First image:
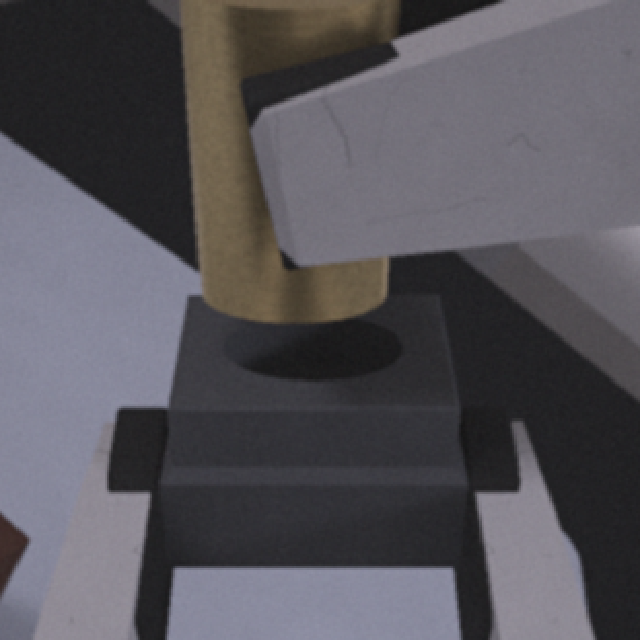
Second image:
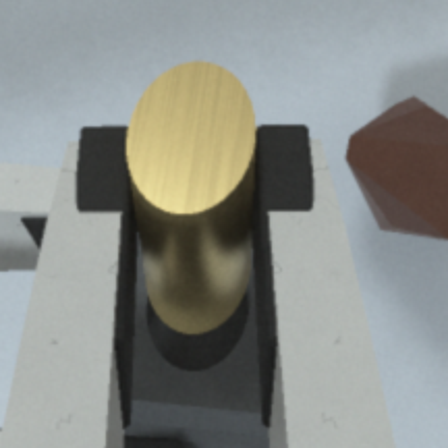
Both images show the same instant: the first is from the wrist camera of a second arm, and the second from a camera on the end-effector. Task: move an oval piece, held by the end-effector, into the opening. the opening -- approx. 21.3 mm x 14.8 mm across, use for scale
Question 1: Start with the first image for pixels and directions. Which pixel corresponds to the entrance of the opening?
(313, 346)

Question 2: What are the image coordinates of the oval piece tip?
(293, 290)

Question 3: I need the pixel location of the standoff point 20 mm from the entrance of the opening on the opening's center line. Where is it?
(313, 185)

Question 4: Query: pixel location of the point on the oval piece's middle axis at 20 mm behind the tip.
(291, 115)

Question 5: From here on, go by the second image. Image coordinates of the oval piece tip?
(198, 264)

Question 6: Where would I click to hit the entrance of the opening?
(198, 301)

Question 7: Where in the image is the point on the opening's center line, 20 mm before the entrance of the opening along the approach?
(194, 234)

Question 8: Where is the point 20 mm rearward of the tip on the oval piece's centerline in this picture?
(194, 189)

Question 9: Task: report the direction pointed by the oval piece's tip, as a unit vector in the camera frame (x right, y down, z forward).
[0.04, 0.53, 0.85]

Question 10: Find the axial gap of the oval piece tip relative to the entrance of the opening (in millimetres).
7.4

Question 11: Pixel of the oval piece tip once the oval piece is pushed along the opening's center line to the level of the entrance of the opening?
(199, 287)

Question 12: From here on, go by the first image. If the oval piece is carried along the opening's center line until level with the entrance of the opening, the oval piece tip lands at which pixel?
(294, 346)

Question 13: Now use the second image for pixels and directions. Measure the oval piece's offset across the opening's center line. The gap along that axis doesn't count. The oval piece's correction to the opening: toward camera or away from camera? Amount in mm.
Toward camera, 2.2 mm.

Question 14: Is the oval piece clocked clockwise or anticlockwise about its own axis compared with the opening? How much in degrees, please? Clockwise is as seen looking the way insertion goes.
1° clockwise

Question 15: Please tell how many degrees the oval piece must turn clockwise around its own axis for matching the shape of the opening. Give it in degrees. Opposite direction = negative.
-1

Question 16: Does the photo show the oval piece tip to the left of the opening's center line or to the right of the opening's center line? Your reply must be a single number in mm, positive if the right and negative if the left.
0.3

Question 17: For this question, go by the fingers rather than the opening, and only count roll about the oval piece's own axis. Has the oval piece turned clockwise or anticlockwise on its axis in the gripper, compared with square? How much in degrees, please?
8° clockwise

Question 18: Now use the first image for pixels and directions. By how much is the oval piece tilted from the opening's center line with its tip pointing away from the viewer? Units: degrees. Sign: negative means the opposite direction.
0

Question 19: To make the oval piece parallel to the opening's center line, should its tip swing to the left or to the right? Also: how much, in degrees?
0°
